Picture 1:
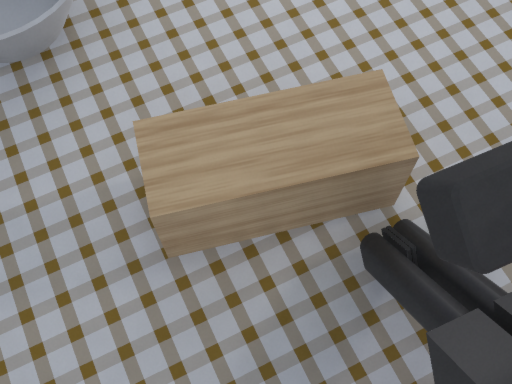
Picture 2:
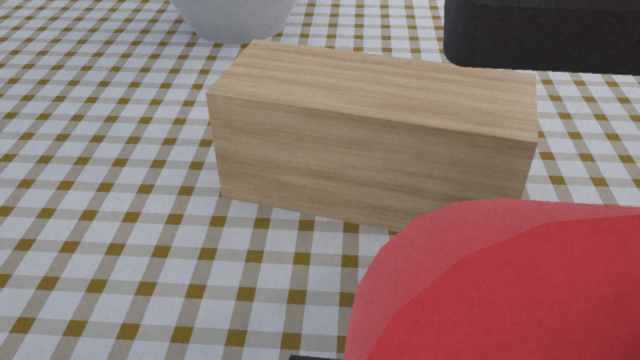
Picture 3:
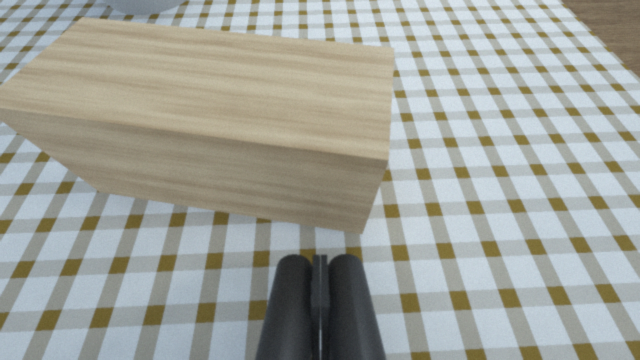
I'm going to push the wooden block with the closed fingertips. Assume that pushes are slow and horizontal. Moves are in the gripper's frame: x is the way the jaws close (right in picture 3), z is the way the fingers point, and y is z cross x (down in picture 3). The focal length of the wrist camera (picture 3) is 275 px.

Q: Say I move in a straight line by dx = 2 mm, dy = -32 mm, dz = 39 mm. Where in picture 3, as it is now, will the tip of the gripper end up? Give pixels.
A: (323, 166)

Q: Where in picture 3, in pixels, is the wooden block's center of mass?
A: (227, 129)

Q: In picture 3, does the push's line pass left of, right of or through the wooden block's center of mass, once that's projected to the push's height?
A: Right of it

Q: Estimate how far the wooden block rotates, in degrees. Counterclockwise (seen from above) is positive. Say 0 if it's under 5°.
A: 22
